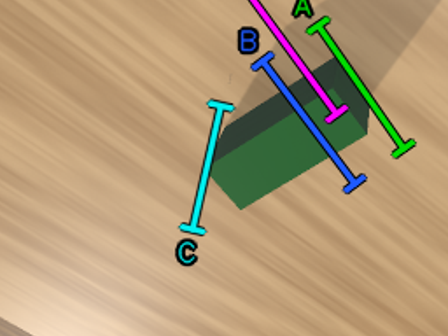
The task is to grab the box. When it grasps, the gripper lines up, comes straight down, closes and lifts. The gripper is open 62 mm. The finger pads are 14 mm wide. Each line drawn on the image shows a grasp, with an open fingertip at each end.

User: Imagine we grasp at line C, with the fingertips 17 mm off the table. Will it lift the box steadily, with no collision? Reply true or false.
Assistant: false
